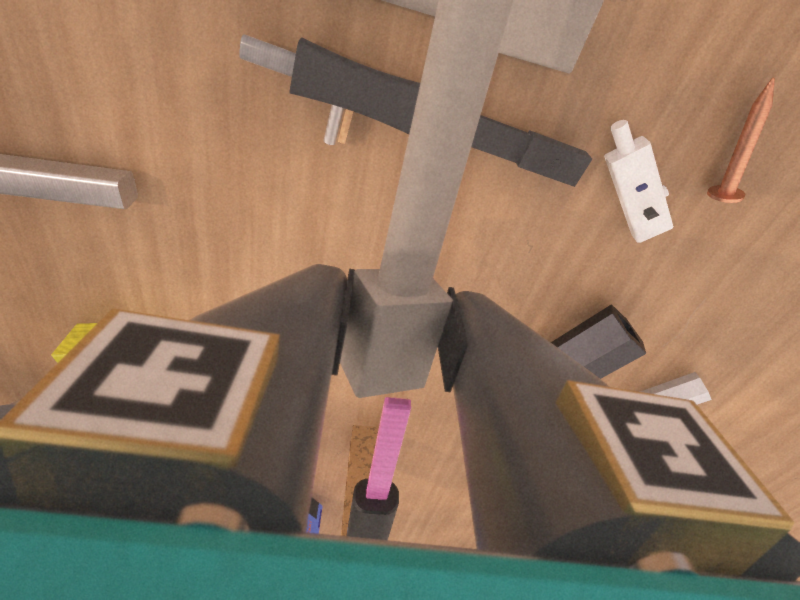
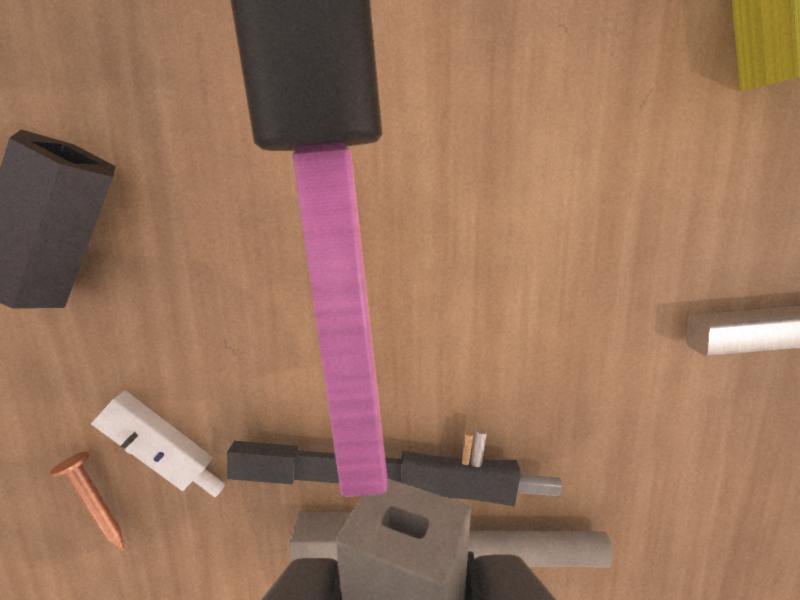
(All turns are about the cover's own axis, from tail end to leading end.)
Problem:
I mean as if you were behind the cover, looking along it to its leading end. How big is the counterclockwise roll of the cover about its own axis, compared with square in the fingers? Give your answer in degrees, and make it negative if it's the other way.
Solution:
23

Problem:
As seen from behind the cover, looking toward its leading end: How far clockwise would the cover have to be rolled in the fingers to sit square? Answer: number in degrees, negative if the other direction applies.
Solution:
23

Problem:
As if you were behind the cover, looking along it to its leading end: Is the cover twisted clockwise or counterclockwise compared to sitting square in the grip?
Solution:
counterclockwise

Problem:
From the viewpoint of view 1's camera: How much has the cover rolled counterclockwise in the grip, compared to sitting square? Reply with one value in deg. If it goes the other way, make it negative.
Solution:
23
